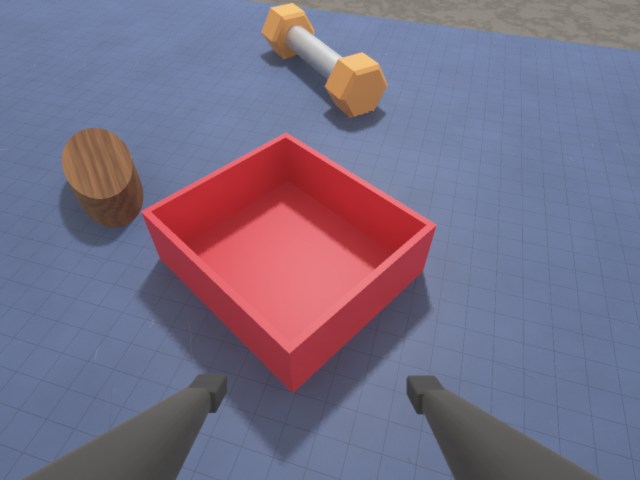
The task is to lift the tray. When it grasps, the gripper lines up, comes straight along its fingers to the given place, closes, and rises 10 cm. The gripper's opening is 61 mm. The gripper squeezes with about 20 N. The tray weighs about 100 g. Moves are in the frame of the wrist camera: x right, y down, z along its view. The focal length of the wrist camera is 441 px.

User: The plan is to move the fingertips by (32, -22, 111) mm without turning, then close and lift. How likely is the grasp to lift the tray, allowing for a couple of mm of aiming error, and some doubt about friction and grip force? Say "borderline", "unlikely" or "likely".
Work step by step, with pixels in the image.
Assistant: Open fingertips: (320, 285) and (423, 285)
Their height above the table: 10 mm
Way in: clear.
The fingers overlap it by 48 mm from their tips.
Width at the pads: 42 mm
Once gripped, the pads press on it head-on.
Weight: about 100 g
Center of mass: (289, 249)
The pads can hold that.
Answer: likely

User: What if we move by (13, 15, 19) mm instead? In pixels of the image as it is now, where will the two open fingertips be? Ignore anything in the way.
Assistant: (272, 406) and (431, 407)

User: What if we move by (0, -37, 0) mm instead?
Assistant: (227, 273) and (406, 275)

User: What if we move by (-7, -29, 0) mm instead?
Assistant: (206, 298) and (386, 299)

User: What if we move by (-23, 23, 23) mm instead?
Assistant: (180, 422) and (335, 423)

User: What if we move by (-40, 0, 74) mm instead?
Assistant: (179, 336) and (299, 337)

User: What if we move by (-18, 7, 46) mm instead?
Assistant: (209, 365) and (346, 367)

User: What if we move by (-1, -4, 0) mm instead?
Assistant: (224, 371) and (403, 373)

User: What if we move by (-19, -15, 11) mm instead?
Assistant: (181, 332) and (348, 333)
